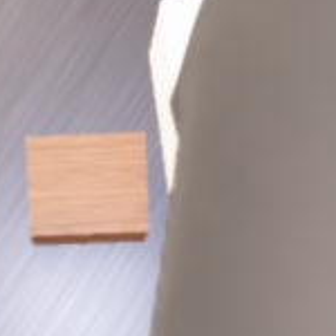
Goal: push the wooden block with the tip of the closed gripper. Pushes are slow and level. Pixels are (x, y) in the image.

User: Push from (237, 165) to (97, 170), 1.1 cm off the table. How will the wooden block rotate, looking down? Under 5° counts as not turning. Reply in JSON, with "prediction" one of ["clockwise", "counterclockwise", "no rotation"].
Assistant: {"prediction": "counterclockwise"}
